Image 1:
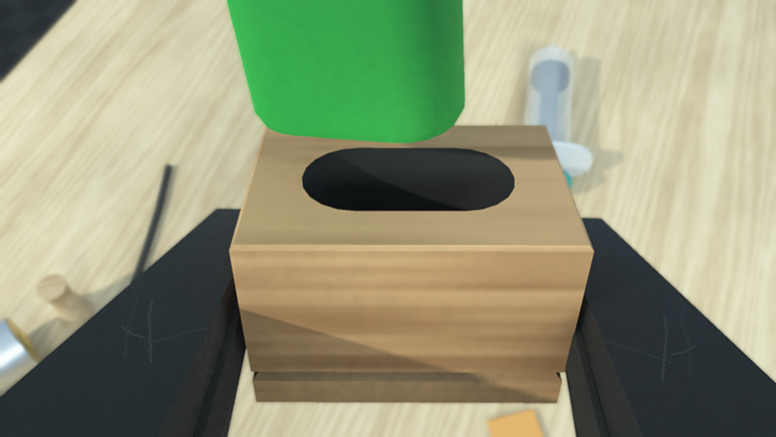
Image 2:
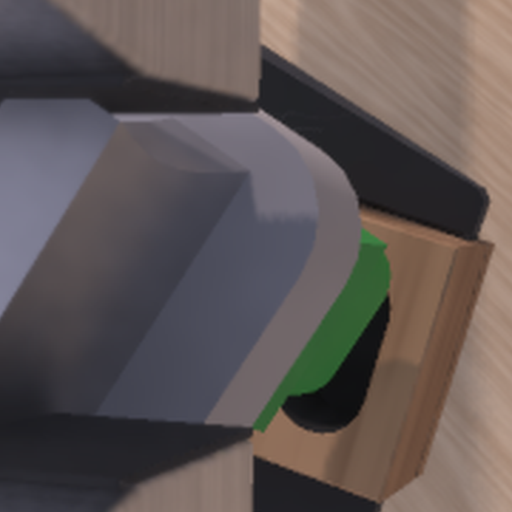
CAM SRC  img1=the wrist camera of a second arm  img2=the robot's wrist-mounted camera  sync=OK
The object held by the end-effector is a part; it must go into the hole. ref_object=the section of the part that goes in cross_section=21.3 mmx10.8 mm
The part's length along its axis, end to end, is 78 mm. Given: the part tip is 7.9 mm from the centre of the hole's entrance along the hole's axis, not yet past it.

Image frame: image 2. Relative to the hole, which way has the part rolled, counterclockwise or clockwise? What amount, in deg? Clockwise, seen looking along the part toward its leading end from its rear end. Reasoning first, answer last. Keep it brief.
Across its leading end, its midline runs from [279, 381] to [371, 243]
Matched to the hole, that would run from [299, 391] to [350, 233]
So it's rolled about 16° clockwise
Final answer: Clockwise, 16 deg

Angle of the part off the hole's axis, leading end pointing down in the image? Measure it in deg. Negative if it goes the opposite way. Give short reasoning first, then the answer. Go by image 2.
Leading end at [325, 313]
50 mm back along its center line: [145, 286]
If it were straight, that would be at [151, 348]
The difference has a component of 61.0 px up in the image
At about 11.43 px/mm, that's 61.0 / 11.43 = 5.3 mm
Its rear end leans asin(5.3 / 50) = 6° that way, so its leading end points down in the image
Final answer: +6

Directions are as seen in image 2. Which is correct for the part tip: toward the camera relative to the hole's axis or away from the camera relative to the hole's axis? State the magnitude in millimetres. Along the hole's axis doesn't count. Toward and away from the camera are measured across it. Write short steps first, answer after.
Image 2: leading end at [325, 313], hole at [332, 347]
Image 1: leading end at [358, 110], hole at [408, 177]
Let g be the gap along the axis, d the offset away from image 2's camera, and s the offset downward in image 2
s ≈ -4.3 mm
In image 2 it looks -0.3 mm out along the axis: 0.31 g + 0.95 d + 0.04 s = -0.3
In image 1 it looks 6.5 mm out along the axis: 0.83 g - 0.46 d + 0.31 s = 6.5
Solving: g = 7.9 mm, d = -2.7 mm
Final answer: Toward, 2.7 mm

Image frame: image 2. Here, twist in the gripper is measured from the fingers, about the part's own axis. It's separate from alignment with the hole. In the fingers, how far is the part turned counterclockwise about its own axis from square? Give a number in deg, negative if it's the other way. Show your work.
Across its leading end, its midline runs from [279, 381] to [371, 243]
Square in the fingers, that would run from [320, 396] to [329, 230]
So it's rolled about 32° clockwise
Final answer: -32
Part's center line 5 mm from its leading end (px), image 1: [351, 64]
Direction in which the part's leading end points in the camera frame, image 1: [0.10, 0.77, 0.63]
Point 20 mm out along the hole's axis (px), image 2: [279, 362]
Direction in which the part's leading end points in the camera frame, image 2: [0.37, 0.04, 0.93]
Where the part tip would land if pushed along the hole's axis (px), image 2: [344, 309]
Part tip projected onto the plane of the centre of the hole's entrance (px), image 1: [360, 176]

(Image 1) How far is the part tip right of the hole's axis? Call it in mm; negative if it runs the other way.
-5.1

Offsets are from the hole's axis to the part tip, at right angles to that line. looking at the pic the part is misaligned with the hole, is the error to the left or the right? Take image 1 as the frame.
to the left
